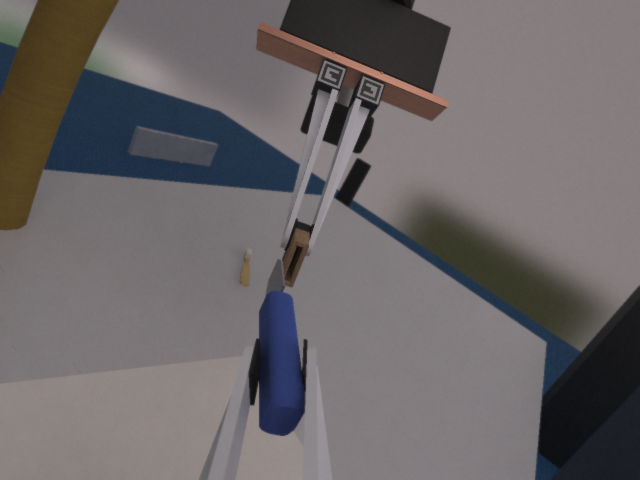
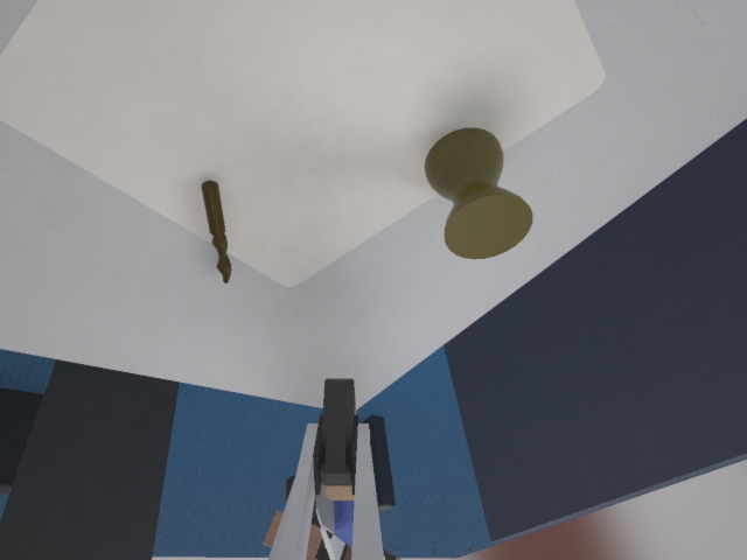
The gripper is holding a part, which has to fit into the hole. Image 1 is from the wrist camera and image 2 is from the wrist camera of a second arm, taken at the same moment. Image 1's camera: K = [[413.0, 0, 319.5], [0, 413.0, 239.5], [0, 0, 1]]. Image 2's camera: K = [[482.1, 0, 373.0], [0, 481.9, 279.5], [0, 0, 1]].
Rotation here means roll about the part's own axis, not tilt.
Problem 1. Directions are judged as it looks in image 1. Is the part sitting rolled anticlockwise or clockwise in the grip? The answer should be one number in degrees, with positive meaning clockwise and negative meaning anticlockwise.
22
